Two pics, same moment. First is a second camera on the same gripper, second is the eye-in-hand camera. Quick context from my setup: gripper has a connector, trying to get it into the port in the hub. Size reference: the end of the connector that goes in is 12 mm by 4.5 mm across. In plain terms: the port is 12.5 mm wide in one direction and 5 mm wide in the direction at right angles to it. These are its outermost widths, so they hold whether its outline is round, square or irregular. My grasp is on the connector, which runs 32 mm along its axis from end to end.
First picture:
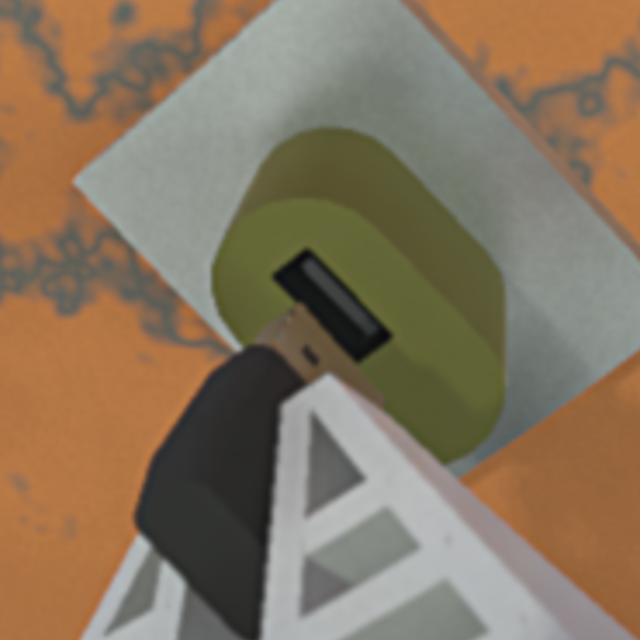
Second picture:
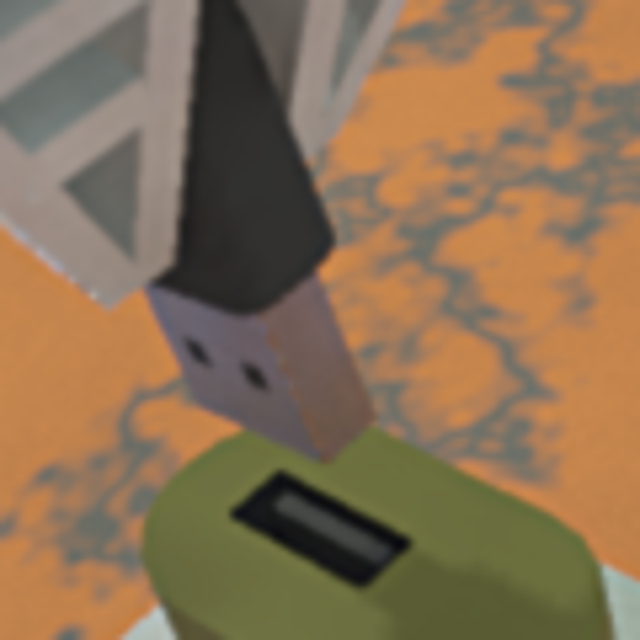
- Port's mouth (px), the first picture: [332, 306]
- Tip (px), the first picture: [324, 364]
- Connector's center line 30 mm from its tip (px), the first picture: [232, 547]
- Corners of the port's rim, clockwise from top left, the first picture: [269, 275], [307, 245], [396, 336], [356, 365]
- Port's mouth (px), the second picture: [318, 527]
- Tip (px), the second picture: [286, 414]
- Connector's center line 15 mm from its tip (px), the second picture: [196, 211]
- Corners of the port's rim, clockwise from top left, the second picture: [224, 515], [278, 467], [417, 540], [361, 592]
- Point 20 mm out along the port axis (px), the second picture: [231, 281]
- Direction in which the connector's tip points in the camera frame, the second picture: [0.32, 0.67, 0.67]
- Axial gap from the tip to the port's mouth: 10.2 mm
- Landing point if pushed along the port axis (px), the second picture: [328, 533]
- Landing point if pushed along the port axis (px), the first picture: [338, 313]
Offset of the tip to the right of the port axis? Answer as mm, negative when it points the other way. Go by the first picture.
0.7
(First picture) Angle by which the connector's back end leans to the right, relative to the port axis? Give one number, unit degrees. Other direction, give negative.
-5
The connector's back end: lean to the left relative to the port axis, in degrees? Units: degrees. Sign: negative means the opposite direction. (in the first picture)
5
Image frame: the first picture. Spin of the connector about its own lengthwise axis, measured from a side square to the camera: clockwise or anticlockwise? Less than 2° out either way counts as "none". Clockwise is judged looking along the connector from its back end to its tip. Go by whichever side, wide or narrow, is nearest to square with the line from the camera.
Clockwise
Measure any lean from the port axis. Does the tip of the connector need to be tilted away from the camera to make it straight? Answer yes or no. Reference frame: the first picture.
no
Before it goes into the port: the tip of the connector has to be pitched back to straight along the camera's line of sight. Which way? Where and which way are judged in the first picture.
Toward the lens
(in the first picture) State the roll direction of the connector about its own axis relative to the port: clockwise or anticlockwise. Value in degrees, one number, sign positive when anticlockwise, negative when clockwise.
-1
